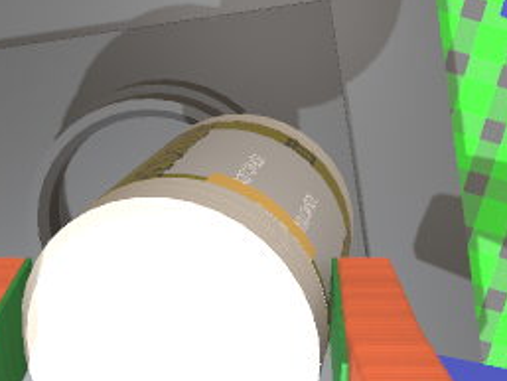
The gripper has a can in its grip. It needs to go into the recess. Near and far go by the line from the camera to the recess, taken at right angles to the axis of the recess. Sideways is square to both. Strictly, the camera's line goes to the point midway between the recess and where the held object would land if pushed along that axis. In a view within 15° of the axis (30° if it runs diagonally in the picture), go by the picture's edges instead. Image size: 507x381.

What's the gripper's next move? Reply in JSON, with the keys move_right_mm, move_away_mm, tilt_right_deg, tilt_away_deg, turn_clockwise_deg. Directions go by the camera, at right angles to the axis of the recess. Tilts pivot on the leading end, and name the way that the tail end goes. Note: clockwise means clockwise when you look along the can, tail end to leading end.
{"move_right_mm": -18.7, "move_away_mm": 16.6, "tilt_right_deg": 8, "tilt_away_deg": -8, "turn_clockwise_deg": 0}
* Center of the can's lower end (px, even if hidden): (248, 215)
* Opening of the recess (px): (150, 221)
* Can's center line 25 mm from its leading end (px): (213, 269)
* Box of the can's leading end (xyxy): [156, 121, 344, 304]
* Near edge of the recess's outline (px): (189, 126)
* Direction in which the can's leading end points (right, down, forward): [0.18, -0.18, 0.97]
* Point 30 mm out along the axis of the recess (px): (121, 269)
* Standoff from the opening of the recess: 22 mm
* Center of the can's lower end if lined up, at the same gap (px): (130, 254)
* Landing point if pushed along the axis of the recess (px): (253, 187)
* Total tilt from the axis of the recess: 11°
